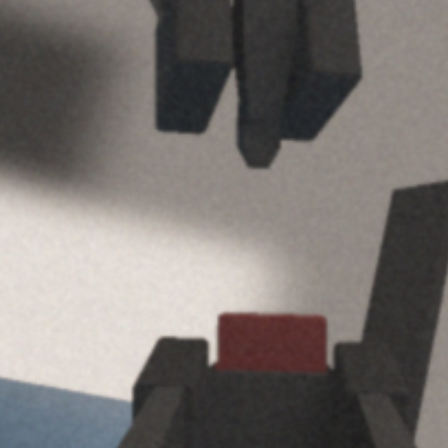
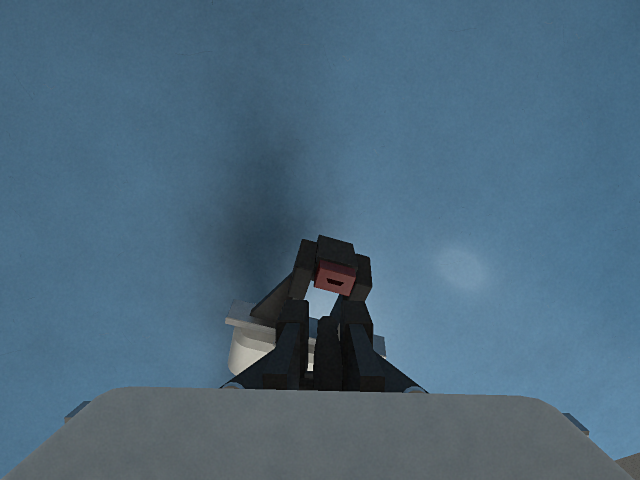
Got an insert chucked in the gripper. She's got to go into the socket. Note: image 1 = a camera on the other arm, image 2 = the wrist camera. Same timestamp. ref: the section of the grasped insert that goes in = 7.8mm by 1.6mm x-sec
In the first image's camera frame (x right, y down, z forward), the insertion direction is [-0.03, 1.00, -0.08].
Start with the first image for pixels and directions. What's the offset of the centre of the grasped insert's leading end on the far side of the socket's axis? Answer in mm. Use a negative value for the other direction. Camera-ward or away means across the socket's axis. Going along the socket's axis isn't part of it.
-3.7
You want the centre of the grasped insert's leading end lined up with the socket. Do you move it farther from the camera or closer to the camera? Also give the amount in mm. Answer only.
Farther, 3.7 mm
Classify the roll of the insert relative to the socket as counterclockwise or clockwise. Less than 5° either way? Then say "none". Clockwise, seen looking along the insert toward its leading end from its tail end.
Counterclockwise
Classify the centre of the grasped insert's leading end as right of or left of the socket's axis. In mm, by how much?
Left, 2.9 mm
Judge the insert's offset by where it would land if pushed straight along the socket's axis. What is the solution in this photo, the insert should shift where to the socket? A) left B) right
B
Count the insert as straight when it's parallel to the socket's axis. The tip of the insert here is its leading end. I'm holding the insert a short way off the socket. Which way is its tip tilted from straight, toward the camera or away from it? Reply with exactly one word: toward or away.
away
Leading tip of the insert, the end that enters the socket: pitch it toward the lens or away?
Toward the lens
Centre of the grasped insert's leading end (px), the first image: x=258, y=168
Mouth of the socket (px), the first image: x=272, y=313
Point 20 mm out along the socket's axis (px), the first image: x=275, y=196
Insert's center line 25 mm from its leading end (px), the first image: x=263, y=19
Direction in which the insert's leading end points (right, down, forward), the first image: [-0.03, 1.00, -0.02]
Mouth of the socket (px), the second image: x=334, y=282
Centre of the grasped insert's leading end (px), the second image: x=327, y=316
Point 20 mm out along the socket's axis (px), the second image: x=336, y=305
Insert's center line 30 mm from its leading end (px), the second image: x=327, y=375
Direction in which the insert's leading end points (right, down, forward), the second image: [0.02, -0.41, 0.91]
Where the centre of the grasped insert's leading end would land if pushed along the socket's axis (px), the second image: x=326, y=287
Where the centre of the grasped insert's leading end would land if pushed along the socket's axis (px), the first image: x=255, y=314
